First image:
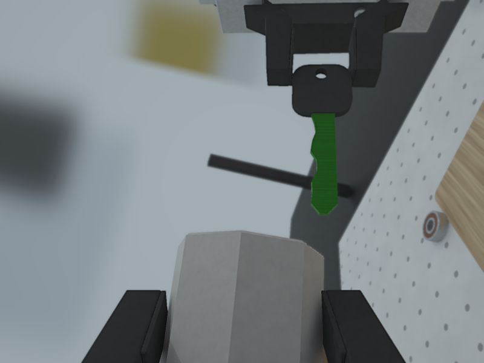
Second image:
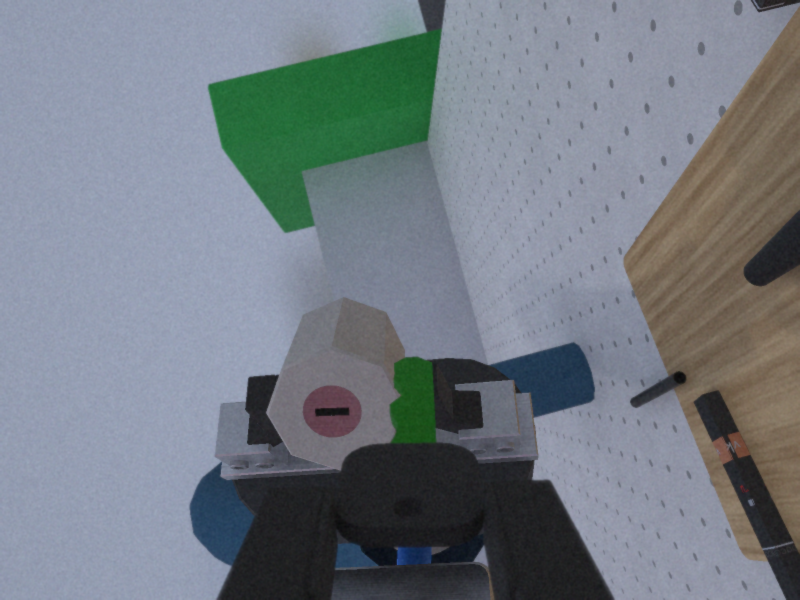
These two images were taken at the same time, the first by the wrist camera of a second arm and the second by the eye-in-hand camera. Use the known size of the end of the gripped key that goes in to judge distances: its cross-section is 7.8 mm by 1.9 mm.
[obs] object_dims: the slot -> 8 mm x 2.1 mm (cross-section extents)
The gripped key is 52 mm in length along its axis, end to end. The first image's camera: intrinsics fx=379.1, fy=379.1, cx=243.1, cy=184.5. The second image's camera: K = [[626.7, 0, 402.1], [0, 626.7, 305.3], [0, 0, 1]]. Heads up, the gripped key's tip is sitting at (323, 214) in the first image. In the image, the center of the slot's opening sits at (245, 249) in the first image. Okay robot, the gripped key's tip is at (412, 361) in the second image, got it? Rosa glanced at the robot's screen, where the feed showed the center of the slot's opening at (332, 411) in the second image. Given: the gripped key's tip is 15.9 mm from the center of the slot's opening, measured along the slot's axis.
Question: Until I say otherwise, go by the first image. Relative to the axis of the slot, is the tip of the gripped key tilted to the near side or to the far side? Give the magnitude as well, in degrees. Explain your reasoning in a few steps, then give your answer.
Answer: Tip at (323, 214)
50 mm back along its center line: (320, 72)
If it were straight, that would be at (325, 70)
The difference has a component of 1.5 px to the far side
At about 2.0 px/mm, that's 1.5 / 2.0 = 0.8 mm
Its tail end leans asin(0.8 / 50) = 1° that way, so its tip points to the near side
=> 1° to the near side

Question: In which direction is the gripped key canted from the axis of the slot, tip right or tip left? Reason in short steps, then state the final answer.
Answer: Tip at (323, 214)
50 mm back along its center line: (320, 72)
If it were straight, that would be at (325, 70)
The difference has a component of 4.7 px left
At about 3.06 px/mm, that's 4.7 / 3.06 = 1.5 mm
Its tail end leans asin(1.5 / 50) = 2° that way, so its tip points right
=> Right

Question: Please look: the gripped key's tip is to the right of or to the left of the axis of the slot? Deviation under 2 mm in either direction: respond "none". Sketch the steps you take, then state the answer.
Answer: Tip at (323, 214), slot at (245, 249)
Gap along the axis ≈ 15.9 mm
Pushed straight in, it lands at (322, 271)
Its miss has a component of 77.7 px right
Scale that way ≈ 4.1 px/mm
Offset = 77.7 / 4.1 = 19.0 mm
=> Right

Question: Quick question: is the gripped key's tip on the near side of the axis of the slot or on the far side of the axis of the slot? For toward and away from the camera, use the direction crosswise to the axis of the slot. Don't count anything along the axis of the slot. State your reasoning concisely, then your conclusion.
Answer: The first image: tip at (323, 214), slot at (245, 249)
The second image: tip at (412, 361), slot at (332, 411)
Let g be the gap along the axis, d the offset away from the first image's camera, and s the offset to the right in the first image
s ≈ 18.9 mm
In the first image it looks 11.8 mm out along the axis: 0.98 g - 0.22 d + 0.02 s = 11.8
In the second image it looks -12.5 mm out along the axis: 0.5 g - 0.84 d - 0.21 s = -12.5
Solving: g = 16.1 mm, d = 19.7 mm
=> Far side
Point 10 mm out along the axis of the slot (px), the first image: (249, 207)
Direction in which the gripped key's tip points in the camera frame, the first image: [-0.07, 0.92, -0.39]
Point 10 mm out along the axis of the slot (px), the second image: (327, 434)
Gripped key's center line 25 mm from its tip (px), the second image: (411, 424)
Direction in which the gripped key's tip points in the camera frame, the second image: [0.02, -0.32, 0.95]
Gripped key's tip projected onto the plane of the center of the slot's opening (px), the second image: (410, 331)
